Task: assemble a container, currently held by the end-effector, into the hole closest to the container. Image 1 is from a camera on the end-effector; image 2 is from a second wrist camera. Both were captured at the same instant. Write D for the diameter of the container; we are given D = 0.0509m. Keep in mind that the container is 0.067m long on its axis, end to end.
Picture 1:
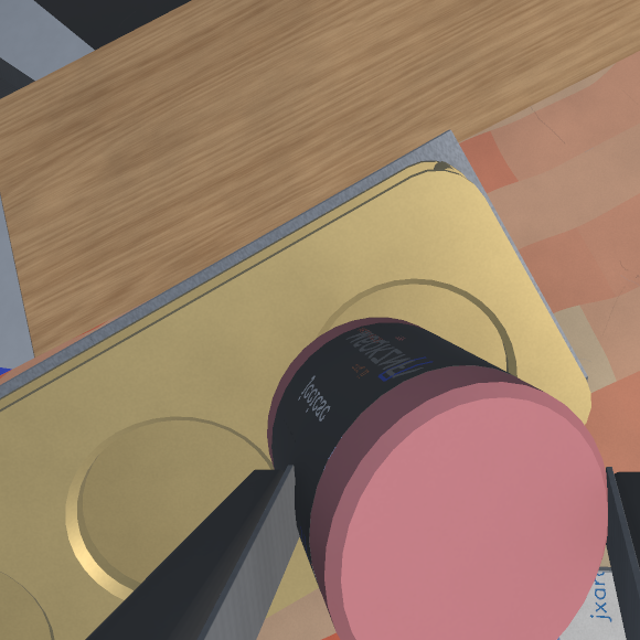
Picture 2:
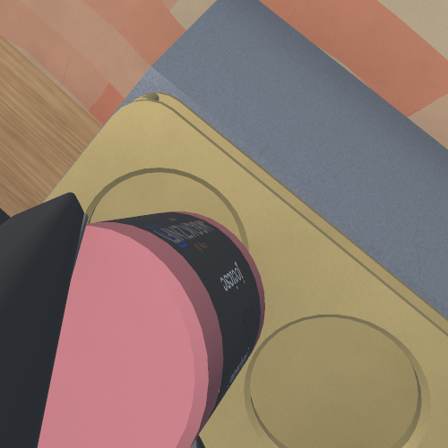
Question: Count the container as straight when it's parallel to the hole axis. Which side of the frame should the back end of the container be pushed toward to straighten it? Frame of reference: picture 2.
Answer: Right

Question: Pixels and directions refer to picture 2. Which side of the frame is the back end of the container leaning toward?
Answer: Left

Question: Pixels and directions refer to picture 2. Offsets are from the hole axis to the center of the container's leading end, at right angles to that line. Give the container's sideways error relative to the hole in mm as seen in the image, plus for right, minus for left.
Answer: +10 mm

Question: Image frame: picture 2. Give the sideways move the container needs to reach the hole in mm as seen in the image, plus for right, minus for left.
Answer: -10 mm

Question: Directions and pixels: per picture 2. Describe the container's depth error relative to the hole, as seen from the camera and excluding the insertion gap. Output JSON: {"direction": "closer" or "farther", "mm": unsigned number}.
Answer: {"direction": "farther", "mm": 7}

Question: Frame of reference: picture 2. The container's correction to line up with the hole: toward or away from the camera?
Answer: Toward

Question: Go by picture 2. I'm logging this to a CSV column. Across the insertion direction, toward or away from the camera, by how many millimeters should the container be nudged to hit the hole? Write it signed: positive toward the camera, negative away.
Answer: 7

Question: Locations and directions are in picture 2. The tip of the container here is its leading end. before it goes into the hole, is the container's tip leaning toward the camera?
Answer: no

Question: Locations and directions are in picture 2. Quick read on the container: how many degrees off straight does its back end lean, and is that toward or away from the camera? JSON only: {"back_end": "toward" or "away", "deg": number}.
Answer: {"back_end": "toward", "deg": 10}
